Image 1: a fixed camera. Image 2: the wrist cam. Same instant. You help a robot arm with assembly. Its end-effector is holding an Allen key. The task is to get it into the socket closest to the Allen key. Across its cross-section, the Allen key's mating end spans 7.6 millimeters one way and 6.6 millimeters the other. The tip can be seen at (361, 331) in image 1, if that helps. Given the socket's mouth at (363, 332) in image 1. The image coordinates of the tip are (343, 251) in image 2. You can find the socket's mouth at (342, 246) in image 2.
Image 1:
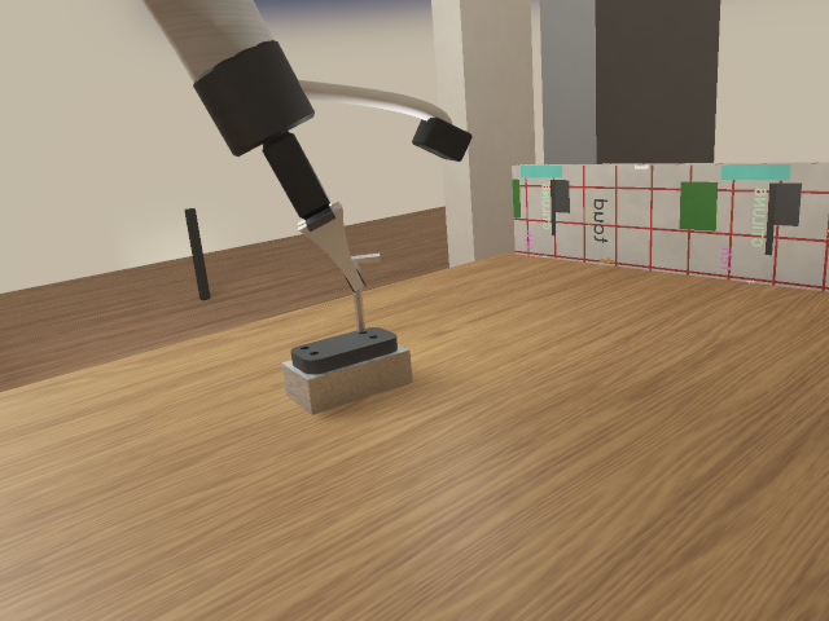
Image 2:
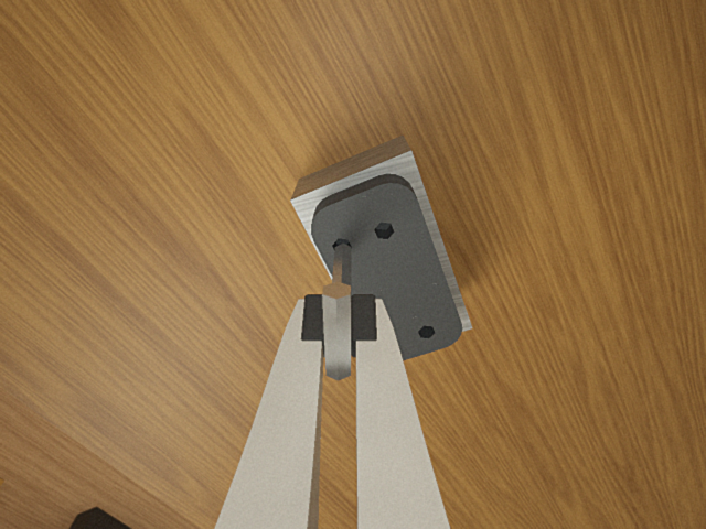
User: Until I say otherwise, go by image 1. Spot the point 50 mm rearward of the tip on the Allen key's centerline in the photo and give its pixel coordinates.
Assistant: (355, 275)
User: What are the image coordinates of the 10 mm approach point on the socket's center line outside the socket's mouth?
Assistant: (361, 321)
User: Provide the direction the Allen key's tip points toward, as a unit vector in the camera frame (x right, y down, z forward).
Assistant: [0.08, 0.96, 0.27]
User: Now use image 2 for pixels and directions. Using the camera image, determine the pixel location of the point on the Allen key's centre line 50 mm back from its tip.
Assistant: (339, 329)
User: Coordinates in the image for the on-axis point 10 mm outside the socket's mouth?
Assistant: (341, 258)
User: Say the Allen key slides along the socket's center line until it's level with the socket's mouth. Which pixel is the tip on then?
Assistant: (343, 249)
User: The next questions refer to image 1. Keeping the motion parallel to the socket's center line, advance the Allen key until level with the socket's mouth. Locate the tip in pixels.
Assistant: (361, 332)
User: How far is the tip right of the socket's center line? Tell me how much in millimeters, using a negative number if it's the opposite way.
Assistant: -1
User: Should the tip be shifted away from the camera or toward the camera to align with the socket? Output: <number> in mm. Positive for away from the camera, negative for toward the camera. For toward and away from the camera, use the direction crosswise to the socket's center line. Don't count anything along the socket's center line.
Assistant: 1
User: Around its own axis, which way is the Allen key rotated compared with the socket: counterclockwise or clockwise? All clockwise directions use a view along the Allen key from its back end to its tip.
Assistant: clockwise
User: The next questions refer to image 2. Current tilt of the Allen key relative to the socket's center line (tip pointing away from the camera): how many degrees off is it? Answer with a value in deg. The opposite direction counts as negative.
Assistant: 0
